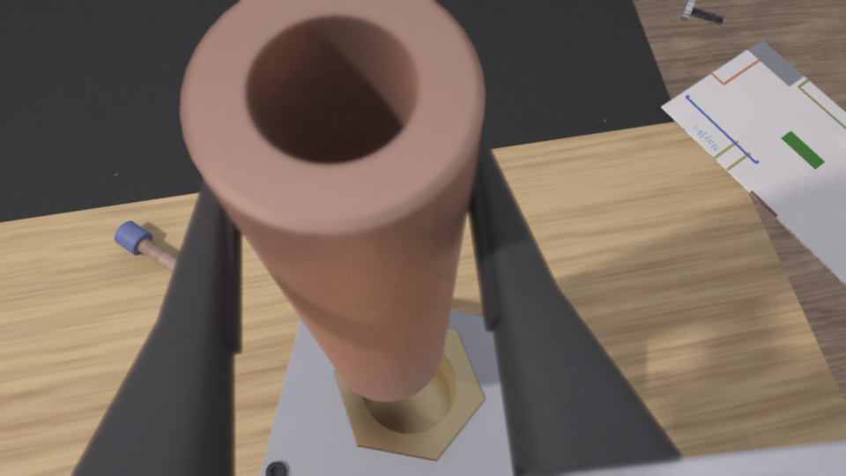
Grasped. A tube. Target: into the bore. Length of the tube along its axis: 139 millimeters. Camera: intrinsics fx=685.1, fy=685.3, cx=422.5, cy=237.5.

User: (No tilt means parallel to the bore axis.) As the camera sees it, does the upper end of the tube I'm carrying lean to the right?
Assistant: No
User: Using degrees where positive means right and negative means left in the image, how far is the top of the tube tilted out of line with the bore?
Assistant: -3°
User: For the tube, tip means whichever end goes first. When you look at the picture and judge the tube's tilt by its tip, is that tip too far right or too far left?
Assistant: The tip is too far right.
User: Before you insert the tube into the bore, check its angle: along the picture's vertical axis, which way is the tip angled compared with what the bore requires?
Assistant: Up
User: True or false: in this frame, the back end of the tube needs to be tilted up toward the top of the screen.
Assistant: True
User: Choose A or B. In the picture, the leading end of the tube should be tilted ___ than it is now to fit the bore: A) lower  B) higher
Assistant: A
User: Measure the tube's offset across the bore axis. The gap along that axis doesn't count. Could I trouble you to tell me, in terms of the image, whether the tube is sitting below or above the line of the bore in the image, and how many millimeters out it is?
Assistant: Above, 1.7 mm
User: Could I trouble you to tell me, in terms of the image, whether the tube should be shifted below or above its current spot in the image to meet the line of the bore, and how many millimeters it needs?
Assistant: Below, 1.7 mm
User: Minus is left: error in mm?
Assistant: -8.0 mm
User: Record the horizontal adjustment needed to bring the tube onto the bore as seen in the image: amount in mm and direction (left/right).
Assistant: 8.0 mm right
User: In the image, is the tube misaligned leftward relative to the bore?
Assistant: Yes
